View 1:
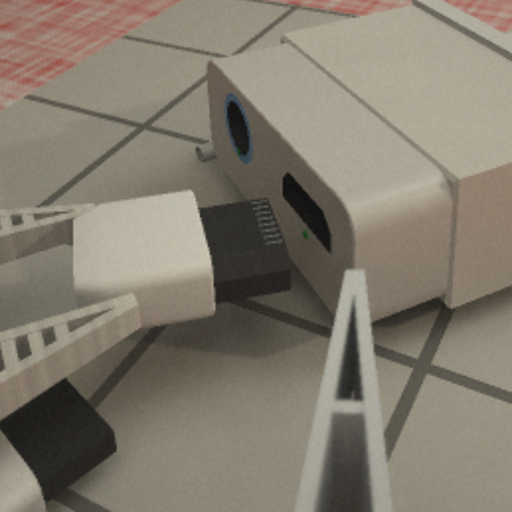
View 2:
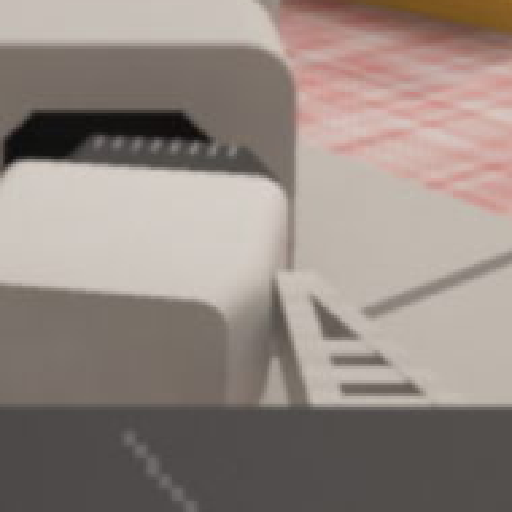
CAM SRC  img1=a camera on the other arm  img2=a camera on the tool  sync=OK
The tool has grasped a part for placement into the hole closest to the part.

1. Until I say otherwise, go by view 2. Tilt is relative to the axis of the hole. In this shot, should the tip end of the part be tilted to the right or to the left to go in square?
It should be tilted to the left.
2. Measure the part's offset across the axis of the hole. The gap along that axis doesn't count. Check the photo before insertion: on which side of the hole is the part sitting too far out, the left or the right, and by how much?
The right, 6.6 mm
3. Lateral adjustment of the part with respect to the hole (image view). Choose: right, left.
Left
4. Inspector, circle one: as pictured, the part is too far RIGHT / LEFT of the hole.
Right
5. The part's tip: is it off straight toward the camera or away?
Away, by 2°.
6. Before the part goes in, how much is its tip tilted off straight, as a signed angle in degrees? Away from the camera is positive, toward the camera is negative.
+2°
